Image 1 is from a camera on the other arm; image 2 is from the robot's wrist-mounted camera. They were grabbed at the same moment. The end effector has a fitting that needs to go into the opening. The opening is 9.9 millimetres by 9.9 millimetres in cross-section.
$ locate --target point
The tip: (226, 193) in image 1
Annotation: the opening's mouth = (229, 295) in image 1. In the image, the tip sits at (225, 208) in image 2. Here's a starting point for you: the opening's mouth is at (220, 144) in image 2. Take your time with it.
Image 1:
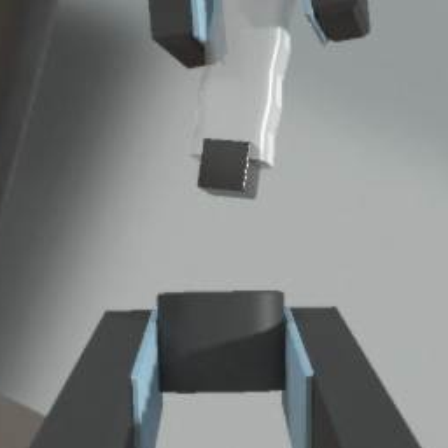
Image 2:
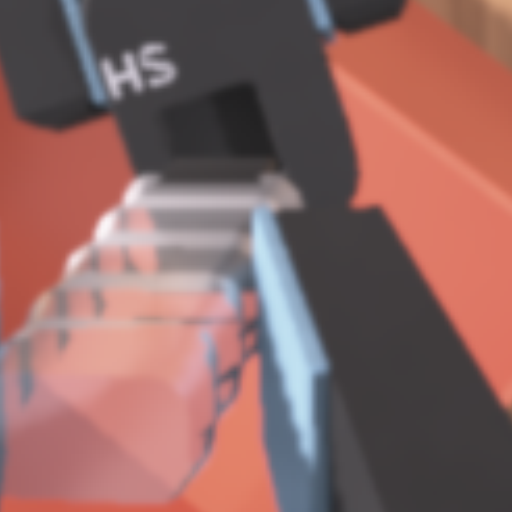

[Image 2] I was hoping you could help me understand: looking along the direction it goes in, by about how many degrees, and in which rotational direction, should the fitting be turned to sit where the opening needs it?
17° counterclockwise
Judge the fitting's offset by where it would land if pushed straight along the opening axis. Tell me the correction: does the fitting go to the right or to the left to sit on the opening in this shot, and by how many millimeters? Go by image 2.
To the left, 0.7 millimeters
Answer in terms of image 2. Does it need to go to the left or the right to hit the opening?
left
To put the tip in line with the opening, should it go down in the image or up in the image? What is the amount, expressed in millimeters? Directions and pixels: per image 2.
up, 1.8 mm
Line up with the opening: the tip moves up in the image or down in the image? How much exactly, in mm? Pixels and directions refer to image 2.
up, 1.8 mm
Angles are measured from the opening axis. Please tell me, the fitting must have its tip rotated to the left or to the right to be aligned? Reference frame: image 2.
To the left.
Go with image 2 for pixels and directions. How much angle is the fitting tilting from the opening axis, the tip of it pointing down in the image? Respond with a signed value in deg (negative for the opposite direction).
-2
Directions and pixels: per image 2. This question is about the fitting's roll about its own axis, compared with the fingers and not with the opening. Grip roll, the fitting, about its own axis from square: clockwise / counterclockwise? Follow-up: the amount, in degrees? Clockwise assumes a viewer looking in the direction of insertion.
0°
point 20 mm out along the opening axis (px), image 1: (227, 188)
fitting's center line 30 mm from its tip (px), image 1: (249, 35)
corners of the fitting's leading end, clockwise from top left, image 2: (174, 159), (274, 159), (276, 256), (178, 255)
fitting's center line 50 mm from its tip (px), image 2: (100, 407)
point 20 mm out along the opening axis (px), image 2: (217, 190)
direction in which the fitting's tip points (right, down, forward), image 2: [0.21, -0.27, 0.94]
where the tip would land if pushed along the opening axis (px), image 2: (227, 161)
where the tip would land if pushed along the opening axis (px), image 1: (228, 295)
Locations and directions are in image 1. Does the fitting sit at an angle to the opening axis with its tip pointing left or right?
left
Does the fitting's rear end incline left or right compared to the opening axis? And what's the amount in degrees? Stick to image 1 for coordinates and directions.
right, 9°
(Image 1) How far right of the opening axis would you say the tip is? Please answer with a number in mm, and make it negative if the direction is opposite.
-0.1
